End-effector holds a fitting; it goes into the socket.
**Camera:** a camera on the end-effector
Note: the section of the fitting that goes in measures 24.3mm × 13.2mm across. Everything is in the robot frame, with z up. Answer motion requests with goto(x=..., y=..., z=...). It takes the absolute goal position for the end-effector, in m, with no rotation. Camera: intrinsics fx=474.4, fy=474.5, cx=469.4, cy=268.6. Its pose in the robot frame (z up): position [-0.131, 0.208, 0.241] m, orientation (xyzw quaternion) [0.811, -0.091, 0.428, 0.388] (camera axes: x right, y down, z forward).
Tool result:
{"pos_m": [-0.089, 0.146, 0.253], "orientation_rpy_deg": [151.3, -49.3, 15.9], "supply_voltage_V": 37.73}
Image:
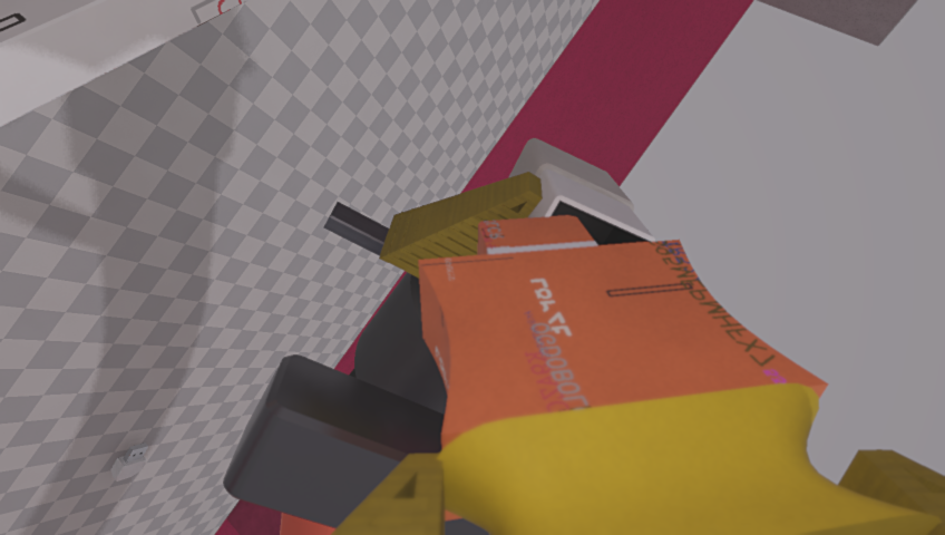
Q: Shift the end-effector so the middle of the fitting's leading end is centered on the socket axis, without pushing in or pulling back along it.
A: goto(x=-0.077, y=0.142, z=0.271)
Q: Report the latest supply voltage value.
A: 37.73 V
